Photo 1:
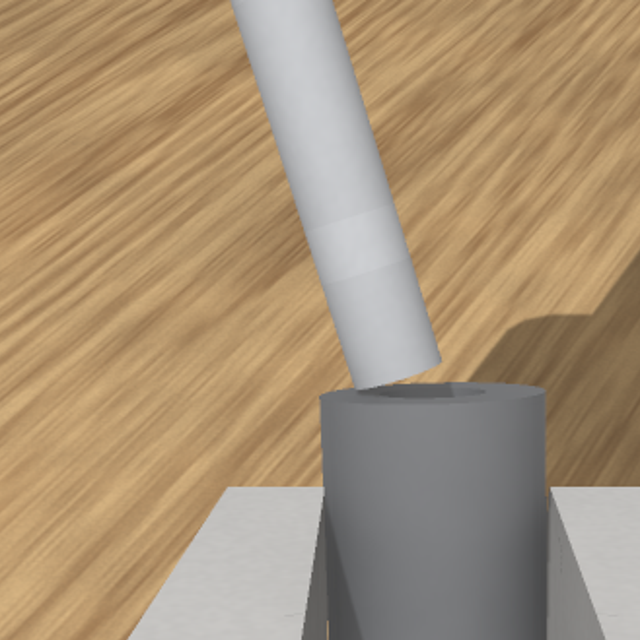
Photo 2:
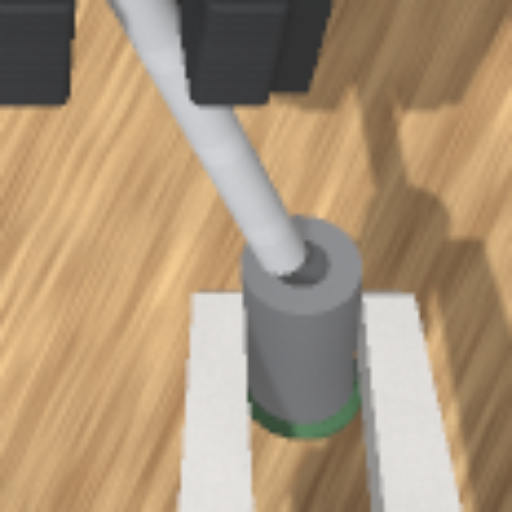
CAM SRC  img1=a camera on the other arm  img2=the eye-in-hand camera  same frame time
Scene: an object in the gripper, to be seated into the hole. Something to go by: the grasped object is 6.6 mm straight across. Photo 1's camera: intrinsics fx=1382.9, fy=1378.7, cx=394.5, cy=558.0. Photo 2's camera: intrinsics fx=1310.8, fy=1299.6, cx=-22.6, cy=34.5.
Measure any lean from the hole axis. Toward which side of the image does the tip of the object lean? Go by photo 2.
Right
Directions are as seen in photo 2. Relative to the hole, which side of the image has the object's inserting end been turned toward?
Right
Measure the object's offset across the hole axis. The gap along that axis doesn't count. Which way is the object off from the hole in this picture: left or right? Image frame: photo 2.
left
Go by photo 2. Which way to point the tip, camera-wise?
Toward the camera.
